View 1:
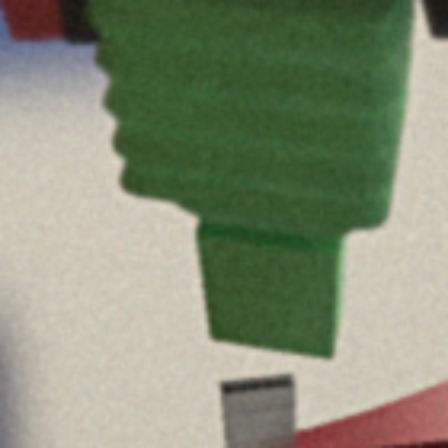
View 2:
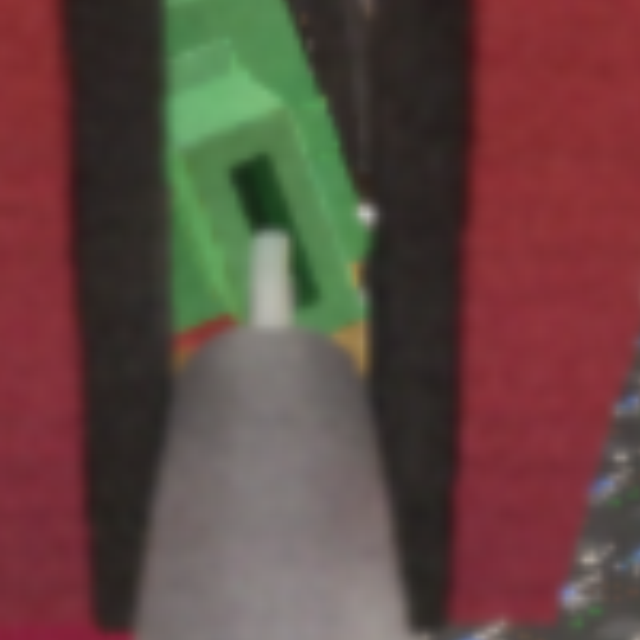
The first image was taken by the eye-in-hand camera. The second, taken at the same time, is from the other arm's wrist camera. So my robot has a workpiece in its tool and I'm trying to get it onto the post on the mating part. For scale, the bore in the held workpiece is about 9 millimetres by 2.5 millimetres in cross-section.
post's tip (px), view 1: [257, 380]
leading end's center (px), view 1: [276, 326]
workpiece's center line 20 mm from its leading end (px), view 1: [272, 206]
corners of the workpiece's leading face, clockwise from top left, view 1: [223, 291], [343, 310], [333, 362], [208, 341]
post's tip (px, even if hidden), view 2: [269, 313]
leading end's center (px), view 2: [275, 234]
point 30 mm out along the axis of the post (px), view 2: [269, 201]
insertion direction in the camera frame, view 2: [-0.01, 0.39, -0.92]
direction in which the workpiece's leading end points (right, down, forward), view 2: [0.14, 0.36, -0.92]
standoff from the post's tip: 8.5 mm
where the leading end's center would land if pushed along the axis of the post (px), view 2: [276, 269]
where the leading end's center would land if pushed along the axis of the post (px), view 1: [277, 376]
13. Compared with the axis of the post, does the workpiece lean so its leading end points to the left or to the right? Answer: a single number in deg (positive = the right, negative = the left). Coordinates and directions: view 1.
1
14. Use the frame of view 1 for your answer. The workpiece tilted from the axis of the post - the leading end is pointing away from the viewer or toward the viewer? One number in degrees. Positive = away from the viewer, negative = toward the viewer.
9
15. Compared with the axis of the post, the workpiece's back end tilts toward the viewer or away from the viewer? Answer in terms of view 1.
toward
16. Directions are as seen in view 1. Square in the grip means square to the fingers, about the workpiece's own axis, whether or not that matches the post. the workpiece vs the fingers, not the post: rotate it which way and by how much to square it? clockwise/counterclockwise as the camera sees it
counterclockwise, 13°
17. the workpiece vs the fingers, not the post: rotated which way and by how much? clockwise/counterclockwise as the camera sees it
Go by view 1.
clockwise, 13°
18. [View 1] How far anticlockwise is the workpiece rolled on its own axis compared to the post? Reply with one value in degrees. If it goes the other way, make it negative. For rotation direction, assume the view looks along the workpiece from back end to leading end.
-20
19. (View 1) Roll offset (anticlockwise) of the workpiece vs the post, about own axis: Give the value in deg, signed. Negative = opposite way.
-20
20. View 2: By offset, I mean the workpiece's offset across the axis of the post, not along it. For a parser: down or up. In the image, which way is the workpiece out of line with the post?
up
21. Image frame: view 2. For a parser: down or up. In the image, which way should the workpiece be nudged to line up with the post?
down
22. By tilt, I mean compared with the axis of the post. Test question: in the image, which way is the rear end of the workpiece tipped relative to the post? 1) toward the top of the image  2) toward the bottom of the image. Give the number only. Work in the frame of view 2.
2
